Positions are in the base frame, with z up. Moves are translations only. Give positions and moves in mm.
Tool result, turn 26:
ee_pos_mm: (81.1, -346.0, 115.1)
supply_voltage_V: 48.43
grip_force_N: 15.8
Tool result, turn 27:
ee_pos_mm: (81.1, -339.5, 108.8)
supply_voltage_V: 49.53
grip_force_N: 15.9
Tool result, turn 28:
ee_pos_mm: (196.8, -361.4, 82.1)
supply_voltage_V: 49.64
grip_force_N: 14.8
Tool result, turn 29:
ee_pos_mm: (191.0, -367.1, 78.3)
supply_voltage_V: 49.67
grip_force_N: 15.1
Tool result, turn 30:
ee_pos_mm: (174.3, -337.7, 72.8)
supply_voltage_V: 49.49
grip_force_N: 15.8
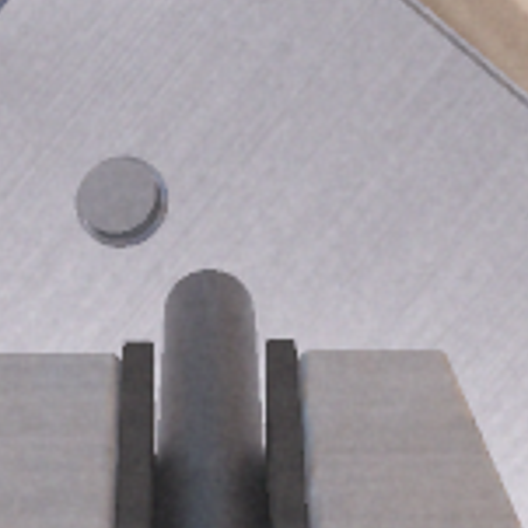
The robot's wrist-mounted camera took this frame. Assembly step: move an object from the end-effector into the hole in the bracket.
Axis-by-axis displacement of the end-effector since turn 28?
(-22.5, 23.7, -9.3)
